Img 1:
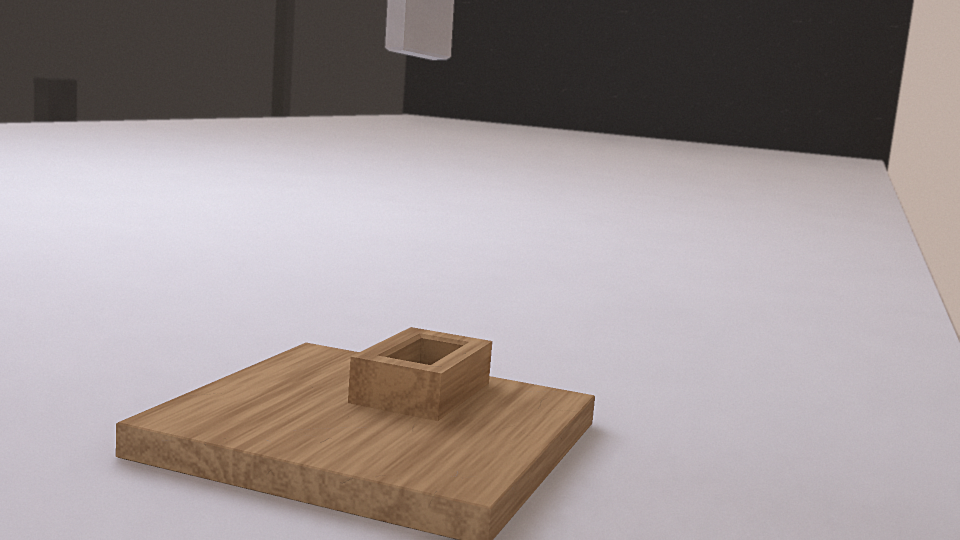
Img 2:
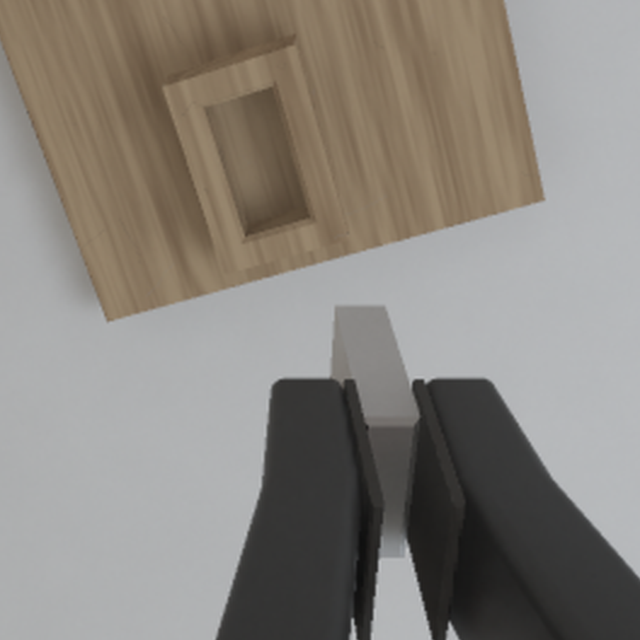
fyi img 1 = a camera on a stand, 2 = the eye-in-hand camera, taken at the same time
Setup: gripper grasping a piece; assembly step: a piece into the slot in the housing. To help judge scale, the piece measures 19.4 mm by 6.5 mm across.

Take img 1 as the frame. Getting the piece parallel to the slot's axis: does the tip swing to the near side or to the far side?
Far side
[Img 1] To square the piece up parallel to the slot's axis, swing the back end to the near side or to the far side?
Near side
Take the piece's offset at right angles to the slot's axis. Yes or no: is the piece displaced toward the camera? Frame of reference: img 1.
No
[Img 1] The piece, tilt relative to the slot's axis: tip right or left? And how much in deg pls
Right, 1°
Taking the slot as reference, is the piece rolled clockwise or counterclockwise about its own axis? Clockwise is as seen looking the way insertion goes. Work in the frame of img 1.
Clockwise
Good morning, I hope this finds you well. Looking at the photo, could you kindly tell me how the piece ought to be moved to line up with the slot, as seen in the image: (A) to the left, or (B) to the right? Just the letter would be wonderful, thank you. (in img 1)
B
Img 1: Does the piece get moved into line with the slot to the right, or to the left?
right
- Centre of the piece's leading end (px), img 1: (418, 55)
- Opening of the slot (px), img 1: (424, 348)
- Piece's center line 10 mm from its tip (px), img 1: (420, 17)
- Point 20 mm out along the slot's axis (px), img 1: (430, 275)
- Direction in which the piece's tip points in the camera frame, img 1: [-0.06, 1.00, 0.08]
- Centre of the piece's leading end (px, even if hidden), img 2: (354, 368)
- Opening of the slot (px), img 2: (257, 165)
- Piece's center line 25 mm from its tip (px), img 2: (378, 469)
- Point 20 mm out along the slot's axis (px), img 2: (253, 194)
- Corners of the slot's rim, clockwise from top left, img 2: (203, 109), (272, 87), (310, 219), (244, 238)
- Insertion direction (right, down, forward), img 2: [0.08, -0.46, 0.89]
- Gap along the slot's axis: 77.3 mm
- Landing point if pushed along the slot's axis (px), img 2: (339, 203)
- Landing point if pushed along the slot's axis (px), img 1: (399, 332)
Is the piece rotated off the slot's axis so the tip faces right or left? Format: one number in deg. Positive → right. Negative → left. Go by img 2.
-5
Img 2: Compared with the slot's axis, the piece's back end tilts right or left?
Right
